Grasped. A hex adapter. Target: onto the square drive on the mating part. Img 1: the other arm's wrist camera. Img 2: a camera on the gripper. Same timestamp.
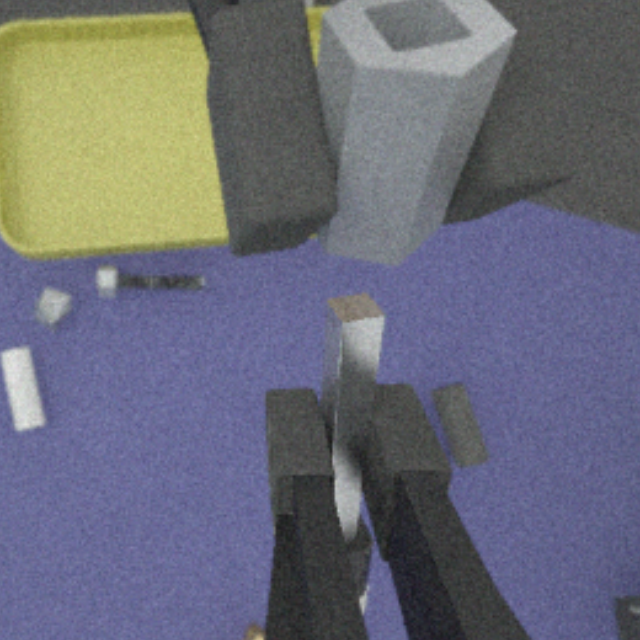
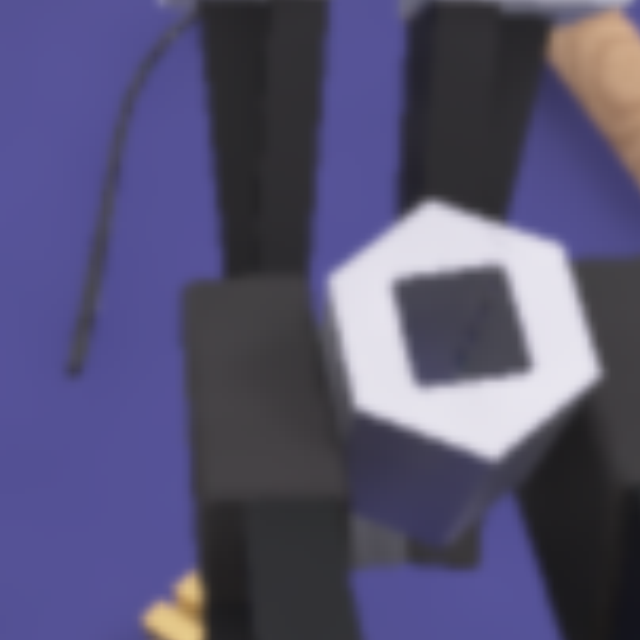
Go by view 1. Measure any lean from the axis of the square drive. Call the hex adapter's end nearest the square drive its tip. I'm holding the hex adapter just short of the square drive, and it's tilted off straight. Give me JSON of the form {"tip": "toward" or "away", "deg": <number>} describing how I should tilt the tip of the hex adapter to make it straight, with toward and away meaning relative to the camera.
{"tip": "toward", "deg": 21}

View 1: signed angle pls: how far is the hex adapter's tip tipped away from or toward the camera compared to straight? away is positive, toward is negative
+21°

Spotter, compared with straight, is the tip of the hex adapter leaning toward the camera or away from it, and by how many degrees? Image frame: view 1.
Away from the camera, 21°

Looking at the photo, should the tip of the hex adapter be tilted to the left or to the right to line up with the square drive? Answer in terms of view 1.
To the right.

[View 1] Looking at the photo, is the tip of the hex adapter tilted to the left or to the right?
To the left.

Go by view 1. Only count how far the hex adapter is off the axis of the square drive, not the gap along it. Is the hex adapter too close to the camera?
Yes.

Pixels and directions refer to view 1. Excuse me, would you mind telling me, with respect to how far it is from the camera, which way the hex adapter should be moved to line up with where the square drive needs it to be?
Farther from the camera

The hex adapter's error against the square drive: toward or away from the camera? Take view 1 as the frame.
Toward
